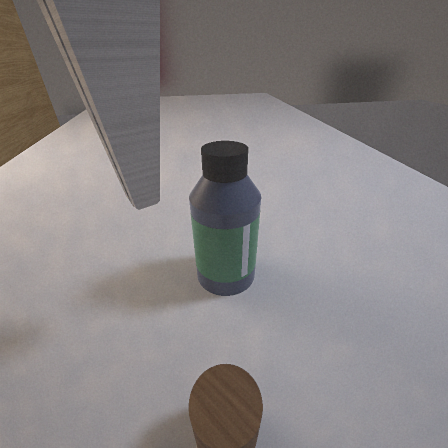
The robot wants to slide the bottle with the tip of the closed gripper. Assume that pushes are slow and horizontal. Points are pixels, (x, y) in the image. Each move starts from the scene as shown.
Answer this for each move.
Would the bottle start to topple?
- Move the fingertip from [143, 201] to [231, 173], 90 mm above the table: Yes
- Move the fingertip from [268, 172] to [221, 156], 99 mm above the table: Yes
